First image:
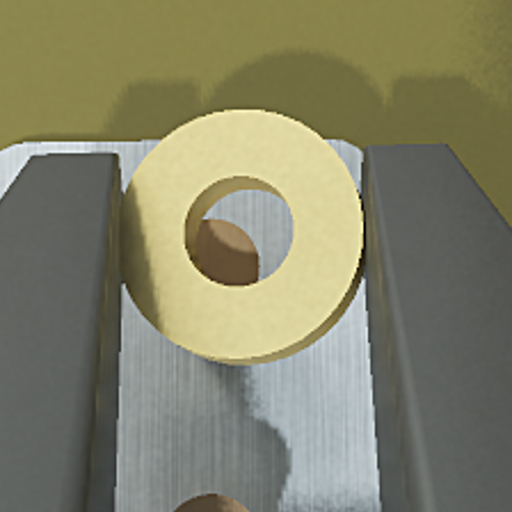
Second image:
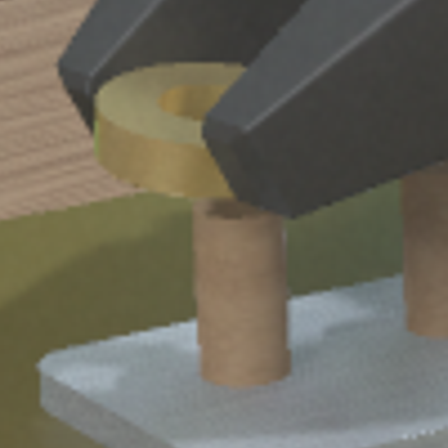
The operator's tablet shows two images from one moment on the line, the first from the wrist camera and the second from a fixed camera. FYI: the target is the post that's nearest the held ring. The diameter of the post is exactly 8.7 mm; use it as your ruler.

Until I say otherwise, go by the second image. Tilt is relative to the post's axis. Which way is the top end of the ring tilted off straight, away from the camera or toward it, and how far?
Toward the camera, 8 degrees
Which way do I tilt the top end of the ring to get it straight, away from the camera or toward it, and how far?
Away from the camera, 8 degrees
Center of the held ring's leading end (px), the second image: (205,156)
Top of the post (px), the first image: (211,267)
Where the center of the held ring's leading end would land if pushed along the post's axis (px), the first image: (249,251)
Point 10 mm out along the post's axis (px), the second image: (233,102)
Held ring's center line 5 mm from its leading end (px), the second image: (207,107)
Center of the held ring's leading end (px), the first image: (249,242)
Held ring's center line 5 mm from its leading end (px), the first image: (239,231)
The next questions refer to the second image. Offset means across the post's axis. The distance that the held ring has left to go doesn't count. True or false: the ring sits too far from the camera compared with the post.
True
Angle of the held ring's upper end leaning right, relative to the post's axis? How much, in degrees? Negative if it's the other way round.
5
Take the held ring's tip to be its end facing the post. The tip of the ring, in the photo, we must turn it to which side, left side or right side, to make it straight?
right
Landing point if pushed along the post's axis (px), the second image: (207,200)
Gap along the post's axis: 4 mm
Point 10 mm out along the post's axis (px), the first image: (208,247)
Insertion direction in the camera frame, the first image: [-0.06, 0.33, 0.94]
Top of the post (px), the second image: (238,205)
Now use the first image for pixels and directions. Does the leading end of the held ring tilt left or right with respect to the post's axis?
Right
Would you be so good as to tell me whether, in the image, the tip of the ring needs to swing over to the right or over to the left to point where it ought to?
It needs to swing 9° over to the left.
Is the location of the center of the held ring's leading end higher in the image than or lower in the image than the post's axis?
Higher
